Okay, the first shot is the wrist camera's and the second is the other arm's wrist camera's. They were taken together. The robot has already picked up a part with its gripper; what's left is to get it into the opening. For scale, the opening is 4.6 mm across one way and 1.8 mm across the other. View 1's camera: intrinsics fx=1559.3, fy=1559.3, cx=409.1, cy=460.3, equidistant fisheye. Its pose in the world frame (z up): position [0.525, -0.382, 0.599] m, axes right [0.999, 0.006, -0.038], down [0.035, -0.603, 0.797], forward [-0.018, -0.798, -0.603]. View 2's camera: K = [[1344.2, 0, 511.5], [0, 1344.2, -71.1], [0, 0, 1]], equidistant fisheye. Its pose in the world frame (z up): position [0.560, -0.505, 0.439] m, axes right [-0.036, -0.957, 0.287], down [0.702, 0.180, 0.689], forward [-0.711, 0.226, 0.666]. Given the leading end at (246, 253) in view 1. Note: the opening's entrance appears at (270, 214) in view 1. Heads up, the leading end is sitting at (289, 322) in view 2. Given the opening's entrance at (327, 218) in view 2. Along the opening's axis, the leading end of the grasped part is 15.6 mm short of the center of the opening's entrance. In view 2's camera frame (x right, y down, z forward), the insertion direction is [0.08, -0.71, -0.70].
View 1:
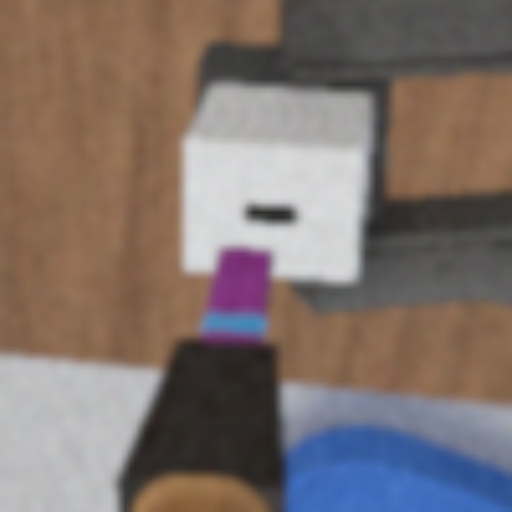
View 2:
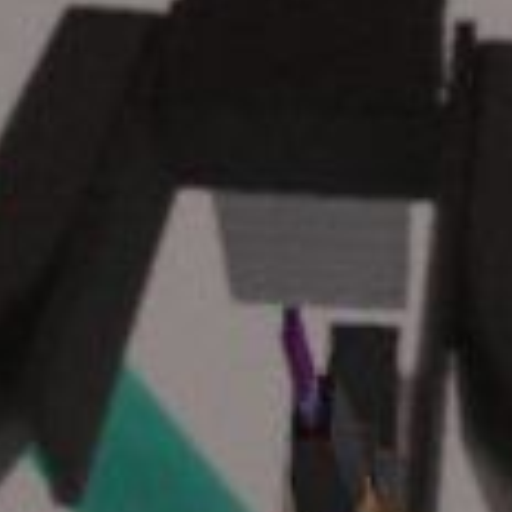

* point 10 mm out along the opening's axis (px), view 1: (255, 265)
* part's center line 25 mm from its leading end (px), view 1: (211, 465)
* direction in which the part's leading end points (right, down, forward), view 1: [0.00, -0.60, 0.80]
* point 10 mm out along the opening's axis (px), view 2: (331, 291)
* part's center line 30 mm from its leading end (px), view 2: (334, 480)
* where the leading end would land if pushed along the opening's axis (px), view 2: (276, 215)
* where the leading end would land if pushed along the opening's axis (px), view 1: (270, 174)

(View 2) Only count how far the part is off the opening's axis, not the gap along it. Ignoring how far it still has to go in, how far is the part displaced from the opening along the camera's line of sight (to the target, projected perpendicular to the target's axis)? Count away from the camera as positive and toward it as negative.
+1 mm

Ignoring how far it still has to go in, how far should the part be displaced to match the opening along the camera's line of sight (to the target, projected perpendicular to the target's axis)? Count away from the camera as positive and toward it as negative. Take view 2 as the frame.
-1 mm

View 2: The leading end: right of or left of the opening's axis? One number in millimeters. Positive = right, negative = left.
-3

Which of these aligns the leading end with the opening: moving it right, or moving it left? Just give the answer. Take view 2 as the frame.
right

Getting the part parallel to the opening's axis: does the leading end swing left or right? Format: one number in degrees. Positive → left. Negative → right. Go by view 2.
-4

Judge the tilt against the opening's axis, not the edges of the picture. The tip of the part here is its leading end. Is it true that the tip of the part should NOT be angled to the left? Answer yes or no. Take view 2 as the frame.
yes

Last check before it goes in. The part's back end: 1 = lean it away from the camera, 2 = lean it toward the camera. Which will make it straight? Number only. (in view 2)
1
